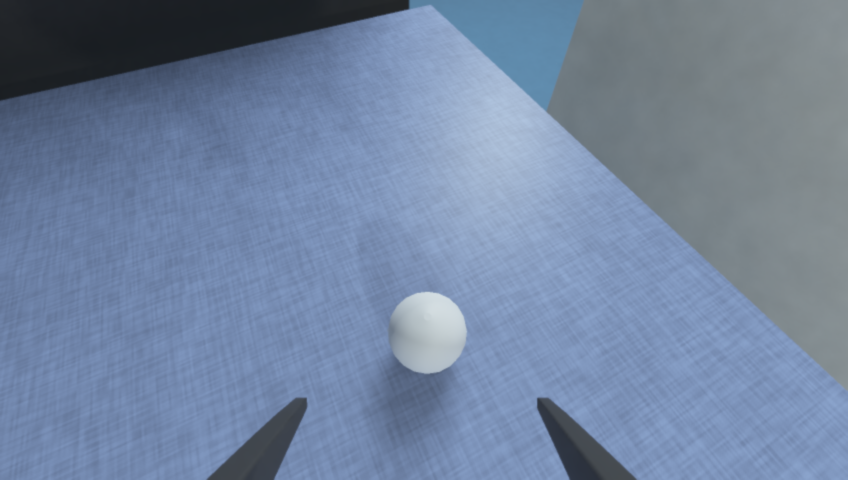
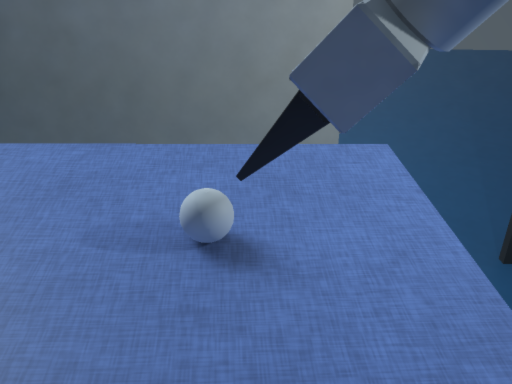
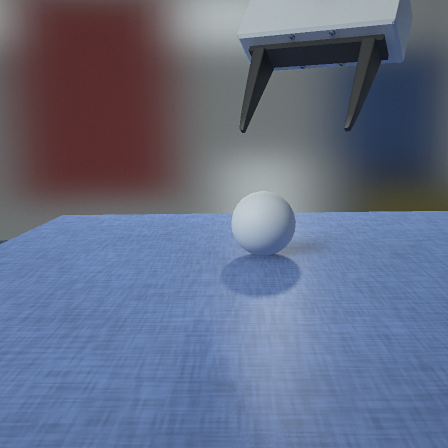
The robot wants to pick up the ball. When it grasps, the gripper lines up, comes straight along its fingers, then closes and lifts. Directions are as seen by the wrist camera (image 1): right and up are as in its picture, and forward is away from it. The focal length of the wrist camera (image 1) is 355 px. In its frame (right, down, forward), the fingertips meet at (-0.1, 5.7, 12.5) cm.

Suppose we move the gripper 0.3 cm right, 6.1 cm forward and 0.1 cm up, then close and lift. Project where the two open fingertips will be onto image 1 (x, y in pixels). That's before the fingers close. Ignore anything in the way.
(350, 347) and (505, 347)

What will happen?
It slips out as the fingers close.
